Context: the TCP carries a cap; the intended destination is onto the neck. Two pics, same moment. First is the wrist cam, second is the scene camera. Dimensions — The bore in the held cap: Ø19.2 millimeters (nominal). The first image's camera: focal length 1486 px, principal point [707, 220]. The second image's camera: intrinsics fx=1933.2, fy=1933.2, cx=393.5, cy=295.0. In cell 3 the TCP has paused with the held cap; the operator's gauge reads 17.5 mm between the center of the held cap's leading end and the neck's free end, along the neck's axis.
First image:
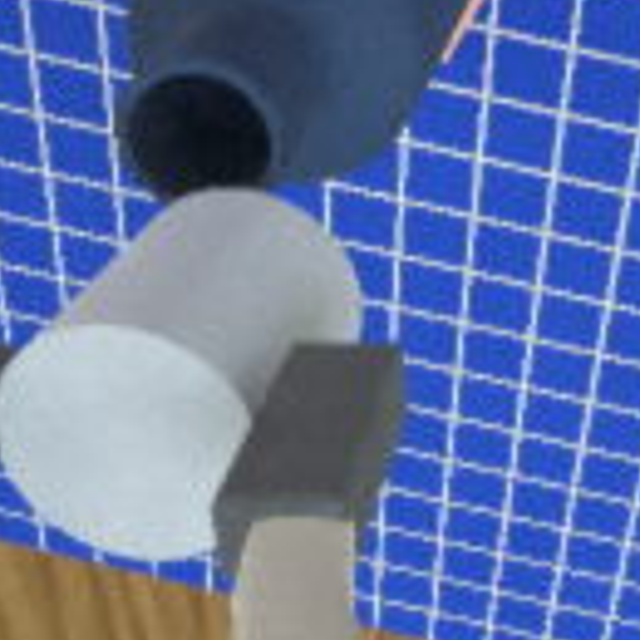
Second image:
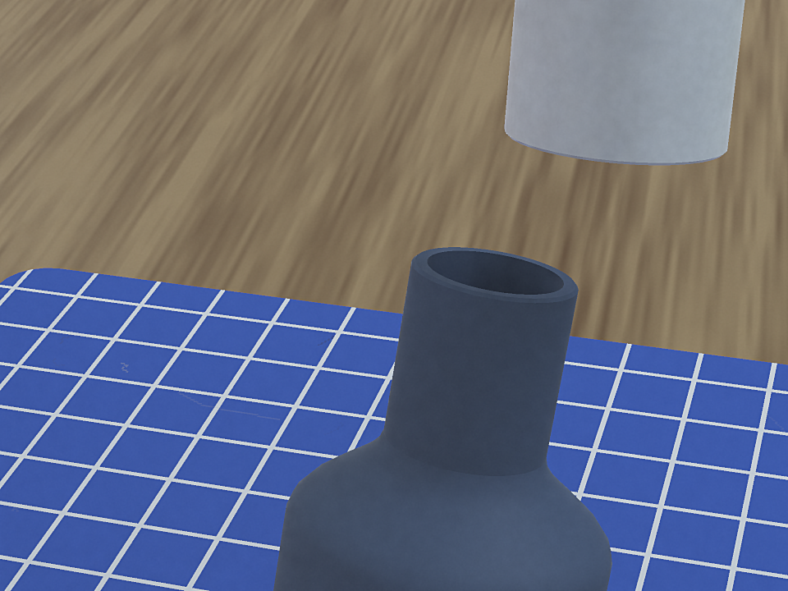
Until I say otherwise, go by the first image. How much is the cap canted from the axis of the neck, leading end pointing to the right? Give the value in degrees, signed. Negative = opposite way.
+5
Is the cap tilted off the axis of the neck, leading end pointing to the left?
No
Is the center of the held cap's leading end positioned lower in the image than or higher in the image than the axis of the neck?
Lower
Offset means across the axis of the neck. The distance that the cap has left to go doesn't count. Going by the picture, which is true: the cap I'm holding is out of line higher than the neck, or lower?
lower
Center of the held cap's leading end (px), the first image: [249, 293]
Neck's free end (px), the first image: [199, 140]
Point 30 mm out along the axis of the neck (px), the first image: [89, 272]
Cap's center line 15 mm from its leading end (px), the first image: [185, 374]
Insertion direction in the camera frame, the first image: [0.00, -0.42, 0.91]
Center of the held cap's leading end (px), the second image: [615, 140]
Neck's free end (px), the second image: [495, 272]
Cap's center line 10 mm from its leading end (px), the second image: [625, 38]
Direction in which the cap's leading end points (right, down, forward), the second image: [-0.07, 0.96, 0.28]
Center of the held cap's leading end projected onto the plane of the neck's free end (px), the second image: [582, 309]
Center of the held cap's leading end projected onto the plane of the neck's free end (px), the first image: [296, 215]
